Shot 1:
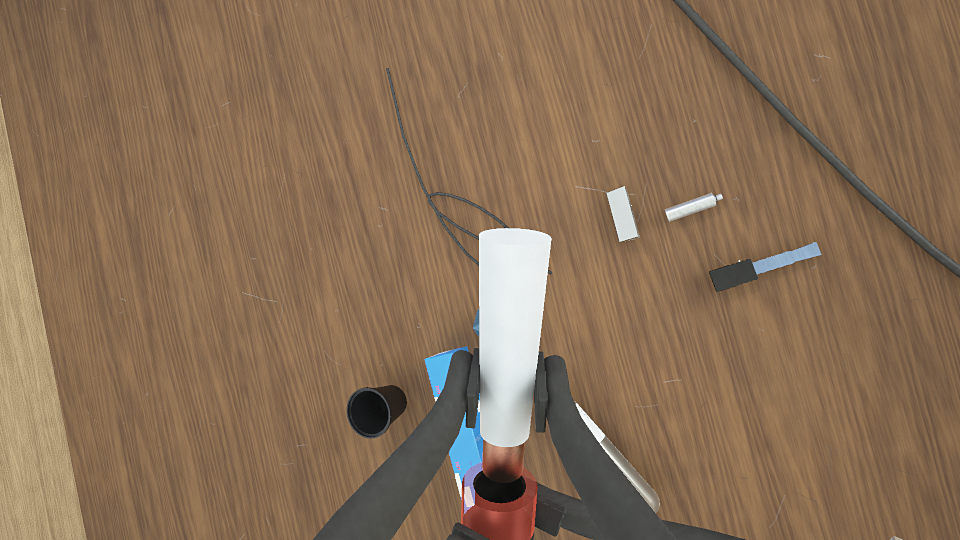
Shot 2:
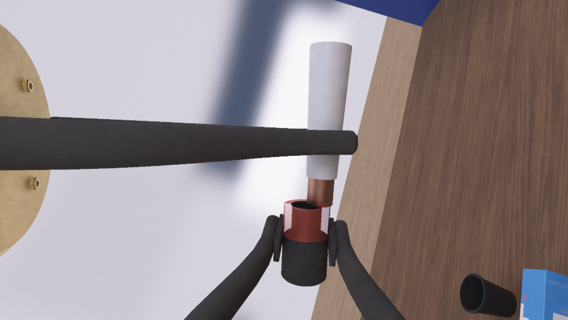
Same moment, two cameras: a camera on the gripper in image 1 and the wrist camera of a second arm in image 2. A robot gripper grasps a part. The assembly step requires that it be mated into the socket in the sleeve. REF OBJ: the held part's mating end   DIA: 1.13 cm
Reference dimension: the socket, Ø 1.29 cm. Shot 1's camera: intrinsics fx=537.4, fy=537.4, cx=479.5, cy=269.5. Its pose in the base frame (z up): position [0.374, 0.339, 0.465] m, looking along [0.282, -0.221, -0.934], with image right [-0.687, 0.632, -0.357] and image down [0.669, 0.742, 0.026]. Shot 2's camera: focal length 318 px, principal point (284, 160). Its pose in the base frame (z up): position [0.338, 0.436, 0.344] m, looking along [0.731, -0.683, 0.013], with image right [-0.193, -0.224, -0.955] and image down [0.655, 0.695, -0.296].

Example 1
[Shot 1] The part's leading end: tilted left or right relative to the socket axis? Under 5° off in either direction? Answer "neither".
neither

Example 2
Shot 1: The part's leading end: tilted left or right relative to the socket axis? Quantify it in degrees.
0°

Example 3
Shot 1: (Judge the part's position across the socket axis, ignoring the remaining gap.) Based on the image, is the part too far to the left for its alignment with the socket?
No

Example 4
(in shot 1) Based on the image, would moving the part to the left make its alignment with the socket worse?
No

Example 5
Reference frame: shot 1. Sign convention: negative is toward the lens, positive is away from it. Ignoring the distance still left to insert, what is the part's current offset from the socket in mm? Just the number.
5.5

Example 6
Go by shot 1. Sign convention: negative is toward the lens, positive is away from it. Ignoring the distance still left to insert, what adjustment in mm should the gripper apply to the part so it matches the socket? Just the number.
-5.5

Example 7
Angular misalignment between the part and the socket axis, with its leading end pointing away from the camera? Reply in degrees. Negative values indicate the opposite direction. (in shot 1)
-1

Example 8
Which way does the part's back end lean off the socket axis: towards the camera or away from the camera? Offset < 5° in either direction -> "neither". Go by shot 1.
neither

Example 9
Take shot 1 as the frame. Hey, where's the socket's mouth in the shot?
(499, 484)

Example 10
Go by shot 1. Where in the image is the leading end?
(502, 470)

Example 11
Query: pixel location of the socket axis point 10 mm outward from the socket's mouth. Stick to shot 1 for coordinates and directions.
(501, 452)

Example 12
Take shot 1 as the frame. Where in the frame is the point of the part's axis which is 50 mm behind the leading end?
(511, 300)

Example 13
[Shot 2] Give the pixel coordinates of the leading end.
(319, 204)

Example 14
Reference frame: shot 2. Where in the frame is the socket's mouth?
(307, 204)

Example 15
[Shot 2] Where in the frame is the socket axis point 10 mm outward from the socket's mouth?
(308, 182)

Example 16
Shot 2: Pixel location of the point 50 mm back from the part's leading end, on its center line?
(327, 87)

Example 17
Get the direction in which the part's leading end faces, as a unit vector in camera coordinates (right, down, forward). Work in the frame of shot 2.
[-0.06, 0.99, 0.12]

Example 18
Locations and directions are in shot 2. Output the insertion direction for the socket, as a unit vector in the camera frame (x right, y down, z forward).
[-0.04, 0.99, 0.12]

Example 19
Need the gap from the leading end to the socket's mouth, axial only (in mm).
0.2 mm

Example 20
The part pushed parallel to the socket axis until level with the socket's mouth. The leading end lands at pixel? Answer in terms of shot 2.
(319, 204)

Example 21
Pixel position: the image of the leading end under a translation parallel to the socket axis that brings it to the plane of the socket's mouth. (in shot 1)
(502, 470)
